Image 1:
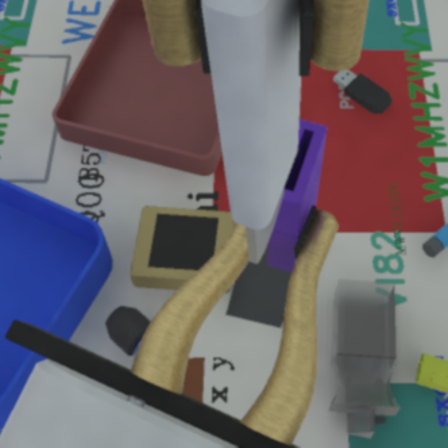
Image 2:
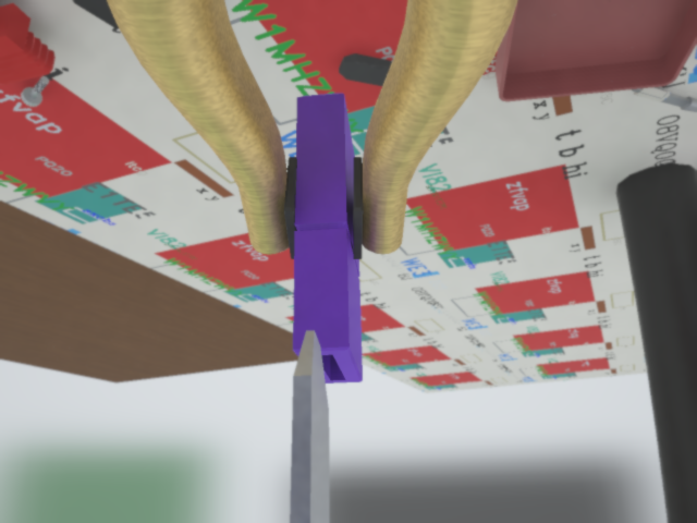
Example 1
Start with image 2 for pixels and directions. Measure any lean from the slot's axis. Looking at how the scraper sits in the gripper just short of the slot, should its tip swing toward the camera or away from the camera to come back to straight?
Its tip should swing 3° toward the camera.
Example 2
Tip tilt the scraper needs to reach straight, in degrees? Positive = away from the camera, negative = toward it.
-3°
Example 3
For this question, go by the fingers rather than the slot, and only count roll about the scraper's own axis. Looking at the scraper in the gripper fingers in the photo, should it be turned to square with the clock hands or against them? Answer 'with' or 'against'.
against
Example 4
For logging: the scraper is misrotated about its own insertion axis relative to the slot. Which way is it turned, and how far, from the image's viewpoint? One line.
clockwise 2 degrees
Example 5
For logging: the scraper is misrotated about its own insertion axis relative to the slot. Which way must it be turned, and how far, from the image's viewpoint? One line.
counterclockwise 2 degrees
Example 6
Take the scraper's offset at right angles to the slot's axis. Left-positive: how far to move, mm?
-2.9 mm
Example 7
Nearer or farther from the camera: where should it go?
farther
